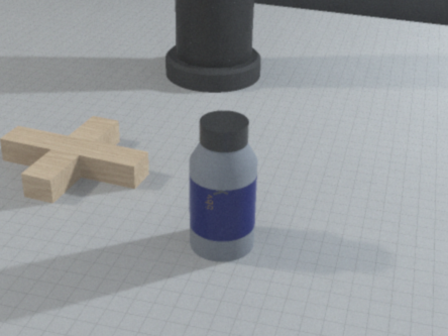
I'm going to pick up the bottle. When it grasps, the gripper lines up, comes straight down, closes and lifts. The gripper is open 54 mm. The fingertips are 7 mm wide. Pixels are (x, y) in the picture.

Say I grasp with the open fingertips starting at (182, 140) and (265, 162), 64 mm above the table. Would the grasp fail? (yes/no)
no
